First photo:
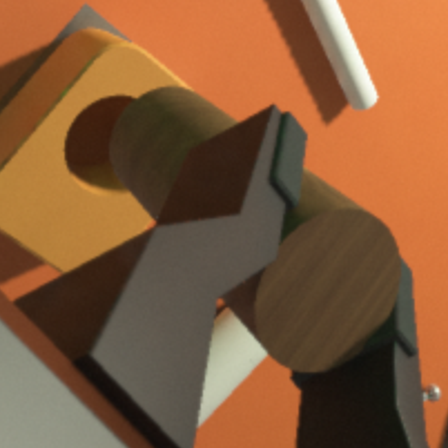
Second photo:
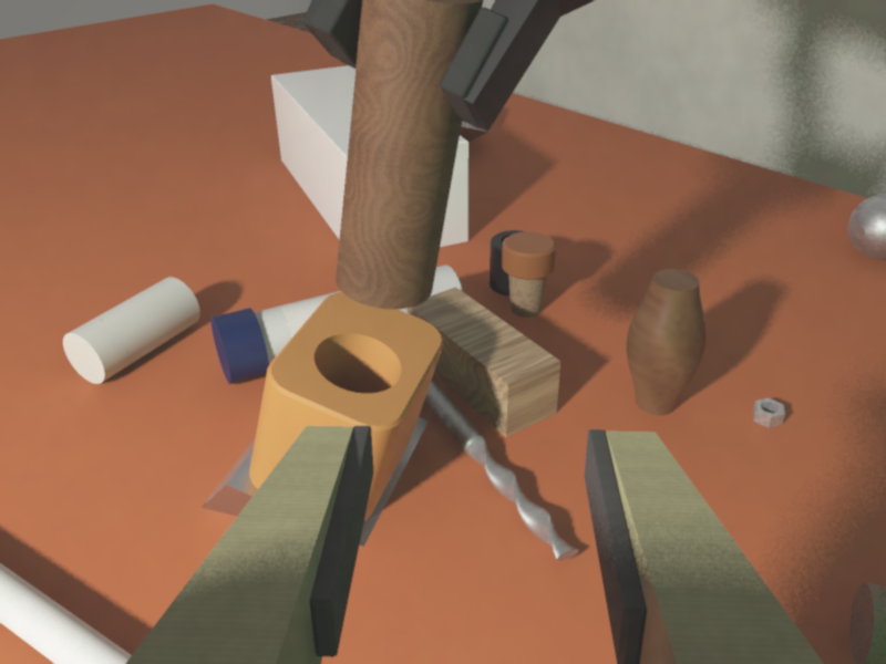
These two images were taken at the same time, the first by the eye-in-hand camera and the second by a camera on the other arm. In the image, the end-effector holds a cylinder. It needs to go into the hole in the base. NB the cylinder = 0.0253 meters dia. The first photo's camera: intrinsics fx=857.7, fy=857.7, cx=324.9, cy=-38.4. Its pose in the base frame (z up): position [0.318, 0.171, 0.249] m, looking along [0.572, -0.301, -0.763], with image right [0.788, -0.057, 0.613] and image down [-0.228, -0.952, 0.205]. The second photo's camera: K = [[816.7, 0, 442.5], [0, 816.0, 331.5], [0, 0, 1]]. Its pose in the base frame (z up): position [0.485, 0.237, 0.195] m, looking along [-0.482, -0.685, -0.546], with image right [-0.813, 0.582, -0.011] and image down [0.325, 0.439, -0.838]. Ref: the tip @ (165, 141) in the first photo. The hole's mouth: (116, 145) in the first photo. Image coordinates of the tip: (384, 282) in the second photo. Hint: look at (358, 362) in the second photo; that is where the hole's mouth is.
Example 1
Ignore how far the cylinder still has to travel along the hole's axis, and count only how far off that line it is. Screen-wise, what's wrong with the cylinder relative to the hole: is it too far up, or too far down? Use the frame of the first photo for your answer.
It's too far up on the screen.
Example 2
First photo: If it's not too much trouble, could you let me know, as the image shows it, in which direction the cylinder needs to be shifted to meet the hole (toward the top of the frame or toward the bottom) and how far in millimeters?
Toward the bottom of the frame, 8.2 mm
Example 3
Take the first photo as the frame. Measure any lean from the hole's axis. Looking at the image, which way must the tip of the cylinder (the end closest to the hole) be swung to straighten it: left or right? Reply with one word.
right
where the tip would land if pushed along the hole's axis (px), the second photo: (357, 382)
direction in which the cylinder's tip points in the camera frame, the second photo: [-0.16, 0.82, 0.55]
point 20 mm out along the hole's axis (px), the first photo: (134, 163)
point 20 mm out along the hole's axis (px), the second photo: (372, 309)
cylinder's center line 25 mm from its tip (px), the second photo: (396, 195)
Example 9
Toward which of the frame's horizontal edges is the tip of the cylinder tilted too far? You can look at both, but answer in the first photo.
Toward the top edge
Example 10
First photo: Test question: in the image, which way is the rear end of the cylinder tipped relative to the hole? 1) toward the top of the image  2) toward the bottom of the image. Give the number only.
2
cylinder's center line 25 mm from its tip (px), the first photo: (208, 179)
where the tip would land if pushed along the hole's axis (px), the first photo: (127, 112)
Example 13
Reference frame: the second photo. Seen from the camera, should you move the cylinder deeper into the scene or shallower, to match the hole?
Deeper
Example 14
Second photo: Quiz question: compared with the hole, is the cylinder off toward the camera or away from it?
Toward it
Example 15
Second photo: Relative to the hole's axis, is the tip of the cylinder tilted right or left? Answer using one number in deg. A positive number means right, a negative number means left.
+6
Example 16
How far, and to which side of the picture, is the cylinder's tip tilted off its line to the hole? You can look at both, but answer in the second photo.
6° to the right
